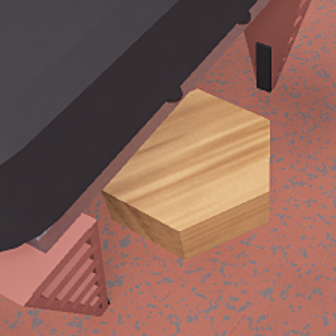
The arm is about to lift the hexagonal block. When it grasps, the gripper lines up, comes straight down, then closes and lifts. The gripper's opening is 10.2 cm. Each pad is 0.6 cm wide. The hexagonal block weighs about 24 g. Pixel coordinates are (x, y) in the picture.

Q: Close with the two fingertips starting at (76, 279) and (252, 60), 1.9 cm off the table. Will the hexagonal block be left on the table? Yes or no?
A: Yes
